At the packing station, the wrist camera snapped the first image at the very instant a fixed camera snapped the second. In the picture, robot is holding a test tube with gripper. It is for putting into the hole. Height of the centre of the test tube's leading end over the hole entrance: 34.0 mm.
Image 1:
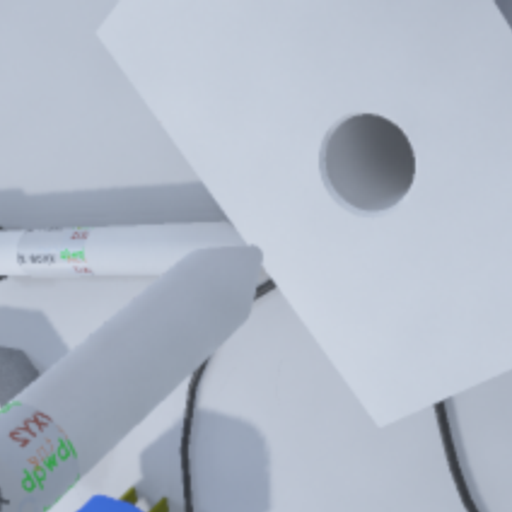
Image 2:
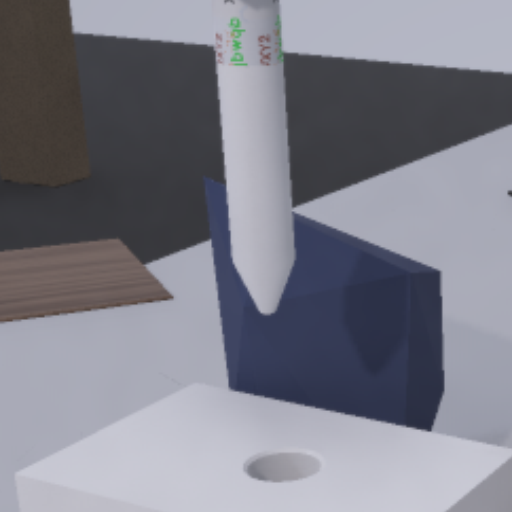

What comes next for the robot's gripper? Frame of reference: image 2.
It's lined up and straight, so push it straight in.
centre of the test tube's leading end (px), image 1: [254, 254]
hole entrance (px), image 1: [367, 165]
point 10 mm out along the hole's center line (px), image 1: [338, 191]
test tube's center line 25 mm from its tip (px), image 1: [156, 342]
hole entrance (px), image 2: [284, 464]
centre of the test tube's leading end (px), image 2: [267, 311]
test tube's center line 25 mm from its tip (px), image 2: [259, 190]
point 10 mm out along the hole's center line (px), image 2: [281, 421]
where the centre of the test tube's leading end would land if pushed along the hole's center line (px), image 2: [278, 463]
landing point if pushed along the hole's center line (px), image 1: [361, 160]
